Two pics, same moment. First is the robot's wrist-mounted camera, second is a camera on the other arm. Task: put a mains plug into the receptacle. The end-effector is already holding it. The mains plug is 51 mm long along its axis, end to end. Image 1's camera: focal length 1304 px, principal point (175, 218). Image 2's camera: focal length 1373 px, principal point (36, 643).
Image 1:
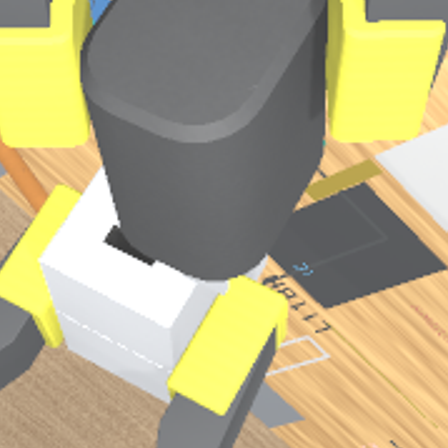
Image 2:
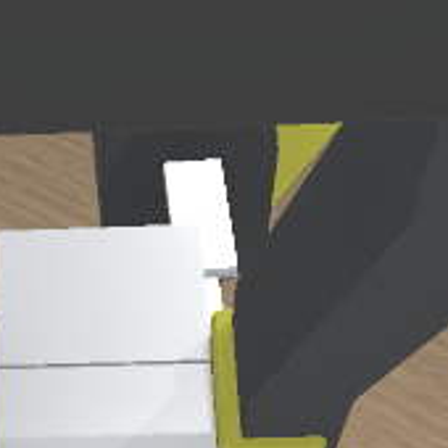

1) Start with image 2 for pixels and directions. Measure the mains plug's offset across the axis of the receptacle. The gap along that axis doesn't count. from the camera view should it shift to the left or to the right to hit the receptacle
to the left
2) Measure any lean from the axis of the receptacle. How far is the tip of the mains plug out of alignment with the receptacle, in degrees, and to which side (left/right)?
2.9 degrees, right
